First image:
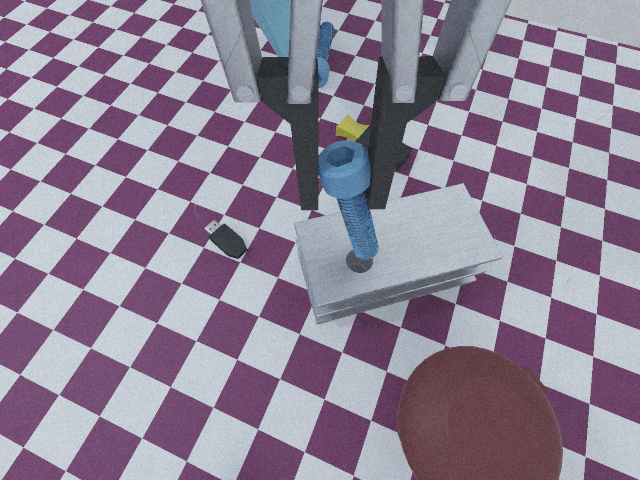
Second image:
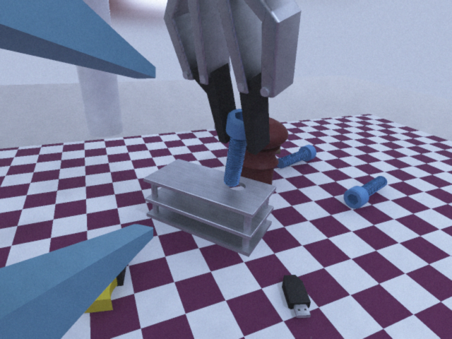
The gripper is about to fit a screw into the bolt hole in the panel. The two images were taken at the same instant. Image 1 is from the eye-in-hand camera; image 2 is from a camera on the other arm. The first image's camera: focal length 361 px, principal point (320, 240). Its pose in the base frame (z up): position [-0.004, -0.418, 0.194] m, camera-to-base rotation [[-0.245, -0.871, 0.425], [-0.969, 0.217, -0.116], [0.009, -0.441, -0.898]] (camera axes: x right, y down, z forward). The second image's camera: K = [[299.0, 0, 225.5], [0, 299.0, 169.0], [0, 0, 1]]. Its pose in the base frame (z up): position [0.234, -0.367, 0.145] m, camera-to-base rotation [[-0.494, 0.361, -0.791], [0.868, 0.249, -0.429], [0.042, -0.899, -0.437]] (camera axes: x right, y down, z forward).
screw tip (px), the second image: (231, 181)
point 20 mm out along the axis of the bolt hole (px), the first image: (364, 241)
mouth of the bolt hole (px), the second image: (237, 186)

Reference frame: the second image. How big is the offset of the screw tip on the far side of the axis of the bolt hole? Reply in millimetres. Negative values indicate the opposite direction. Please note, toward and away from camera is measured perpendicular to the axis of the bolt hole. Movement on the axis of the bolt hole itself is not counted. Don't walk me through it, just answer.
-1

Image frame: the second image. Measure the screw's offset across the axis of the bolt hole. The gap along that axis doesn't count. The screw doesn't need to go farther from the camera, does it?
Yes, it does.

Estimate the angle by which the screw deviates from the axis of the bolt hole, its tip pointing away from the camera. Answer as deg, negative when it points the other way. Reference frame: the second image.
18
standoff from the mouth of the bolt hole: 4 mm
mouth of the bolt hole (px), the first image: (359, 260)
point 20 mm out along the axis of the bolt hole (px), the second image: (238, 161)
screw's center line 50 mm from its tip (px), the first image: (345, 173)
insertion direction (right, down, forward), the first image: [-0.01, 0.44, 0.90]

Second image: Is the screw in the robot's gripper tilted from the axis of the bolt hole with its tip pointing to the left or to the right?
left
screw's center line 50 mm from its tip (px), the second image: (240, 126)
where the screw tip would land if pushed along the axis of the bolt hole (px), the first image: (365, 253)
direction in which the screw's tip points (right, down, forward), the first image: [0.25, 0.57, 0.78]
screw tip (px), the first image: (366, 249)
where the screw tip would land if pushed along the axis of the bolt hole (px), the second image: (231, 186)
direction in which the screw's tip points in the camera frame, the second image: [-0.11, 0.72, 0.69]
